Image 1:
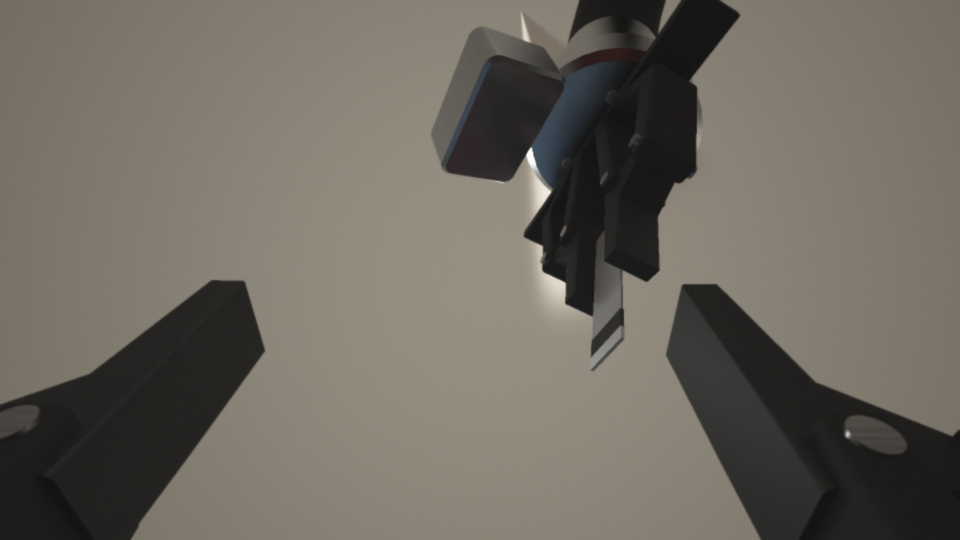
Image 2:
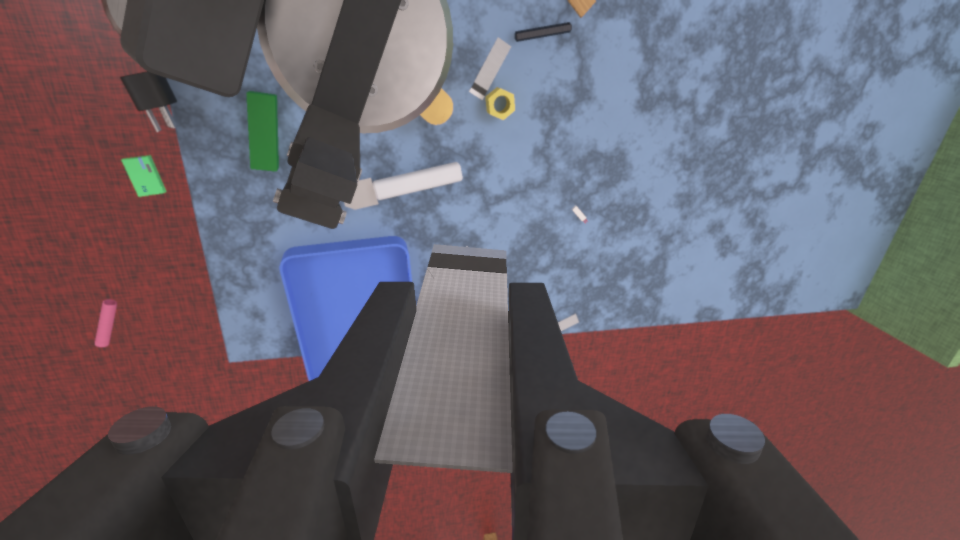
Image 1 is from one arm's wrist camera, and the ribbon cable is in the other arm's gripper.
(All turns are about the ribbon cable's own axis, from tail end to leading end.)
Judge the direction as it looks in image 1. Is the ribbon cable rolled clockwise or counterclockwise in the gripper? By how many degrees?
Counterclockwise, 5 degrees
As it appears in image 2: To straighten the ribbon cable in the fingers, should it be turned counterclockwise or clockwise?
Counterclockwise
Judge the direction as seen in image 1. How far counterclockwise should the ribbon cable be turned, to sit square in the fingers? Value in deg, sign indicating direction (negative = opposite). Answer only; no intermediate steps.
-5
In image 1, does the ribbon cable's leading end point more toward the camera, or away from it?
Toward
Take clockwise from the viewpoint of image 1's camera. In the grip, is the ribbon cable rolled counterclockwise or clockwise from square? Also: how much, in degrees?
Counterclockwise, 5 degrees
